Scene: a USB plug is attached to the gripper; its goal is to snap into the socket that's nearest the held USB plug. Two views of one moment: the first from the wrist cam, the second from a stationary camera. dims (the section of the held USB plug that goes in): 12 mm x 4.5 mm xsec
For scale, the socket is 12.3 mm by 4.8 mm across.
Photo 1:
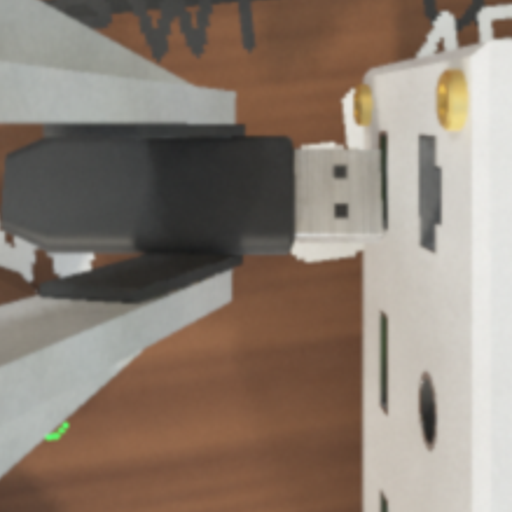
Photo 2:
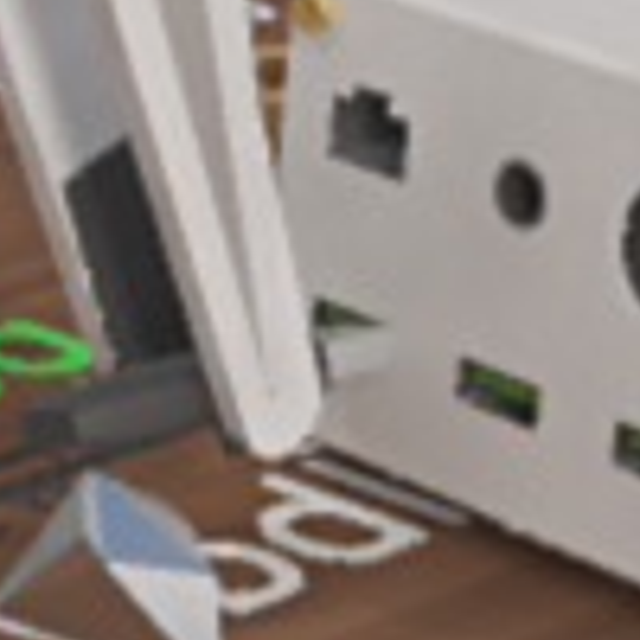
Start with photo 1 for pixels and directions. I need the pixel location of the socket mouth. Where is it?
(383, 180)
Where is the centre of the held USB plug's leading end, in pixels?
(380, 196)
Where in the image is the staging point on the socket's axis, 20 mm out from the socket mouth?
(234, 181)
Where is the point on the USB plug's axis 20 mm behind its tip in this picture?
(231, 194)
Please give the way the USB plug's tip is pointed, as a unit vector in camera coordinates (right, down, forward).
[0.99, 0.02, 0.13]
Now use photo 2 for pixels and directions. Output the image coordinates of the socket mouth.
(350, 332)
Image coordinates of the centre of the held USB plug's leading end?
(360, 345)
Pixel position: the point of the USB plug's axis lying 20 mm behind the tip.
(238, 378)
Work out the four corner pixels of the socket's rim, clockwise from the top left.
(316, 298), (388, 328), (385, 366), (312, 335)
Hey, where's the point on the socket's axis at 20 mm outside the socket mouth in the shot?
(230, 363)
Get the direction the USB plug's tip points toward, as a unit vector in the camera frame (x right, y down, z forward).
[0.78, -0.23, 0.59]
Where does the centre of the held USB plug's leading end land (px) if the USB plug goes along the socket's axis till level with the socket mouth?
(362, 345)
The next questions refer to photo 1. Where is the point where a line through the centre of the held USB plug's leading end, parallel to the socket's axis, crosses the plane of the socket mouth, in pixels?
(382, 196)
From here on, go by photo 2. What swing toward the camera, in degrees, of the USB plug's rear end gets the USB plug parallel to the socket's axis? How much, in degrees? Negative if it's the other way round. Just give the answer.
1
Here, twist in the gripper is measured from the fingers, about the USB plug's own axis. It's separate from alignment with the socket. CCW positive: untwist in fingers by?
-18°
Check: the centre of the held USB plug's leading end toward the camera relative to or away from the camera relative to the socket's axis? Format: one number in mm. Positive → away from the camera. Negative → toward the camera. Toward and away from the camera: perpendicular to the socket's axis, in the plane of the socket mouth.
-1.5
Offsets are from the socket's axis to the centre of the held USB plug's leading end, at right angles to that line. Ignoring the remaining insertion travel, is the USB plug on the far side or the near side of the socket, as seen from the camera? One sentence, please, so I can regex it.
It is on the near side.
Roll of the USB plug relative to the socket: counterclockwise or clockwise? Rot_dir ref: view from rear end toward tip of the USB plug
Counterclockwise
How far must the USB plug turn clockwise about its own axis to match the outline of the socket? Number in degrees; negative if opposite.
18
